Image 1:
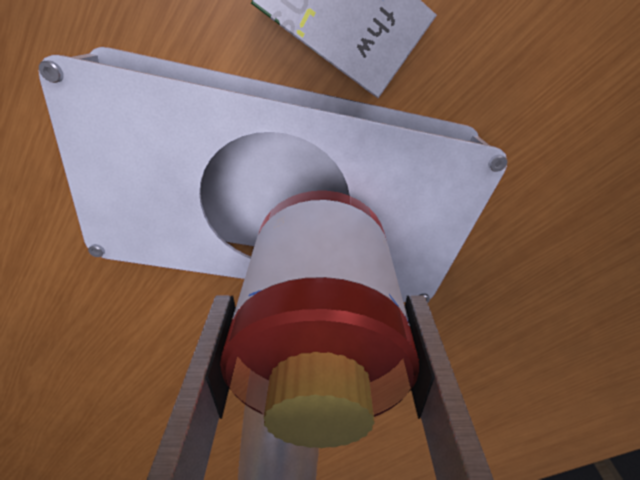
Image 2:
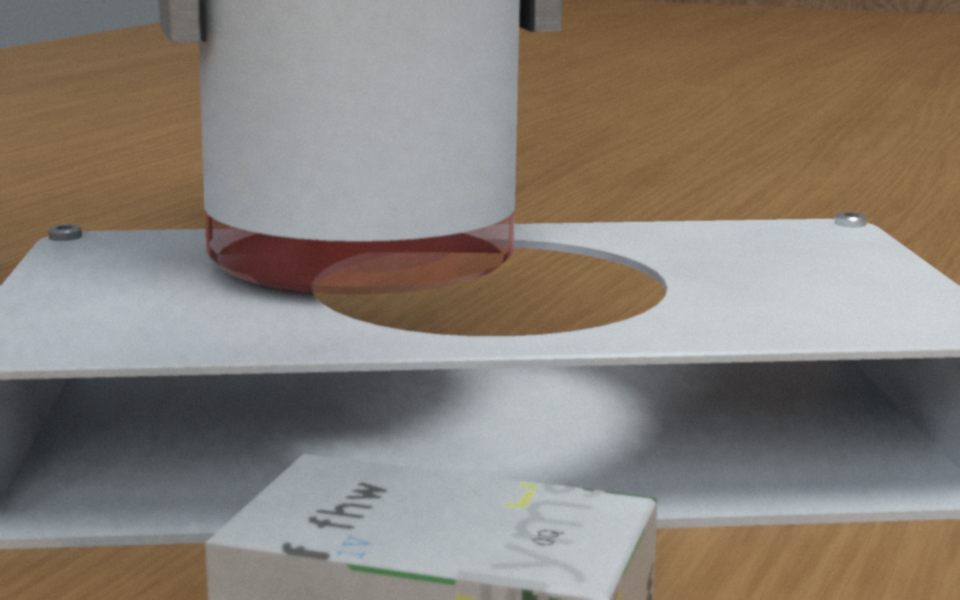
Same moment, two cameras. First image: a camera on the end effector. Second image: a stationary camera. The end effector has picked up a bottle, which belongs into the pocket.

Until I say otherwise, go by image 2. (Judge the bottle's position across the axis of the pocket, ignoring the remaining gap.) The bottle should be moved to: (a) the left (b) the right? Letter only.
b

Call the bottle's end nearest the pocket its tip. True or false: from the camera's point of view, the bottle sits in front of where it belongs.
False

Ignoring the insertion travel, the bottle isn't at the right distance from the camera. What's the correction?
Bring it closer to the camera.
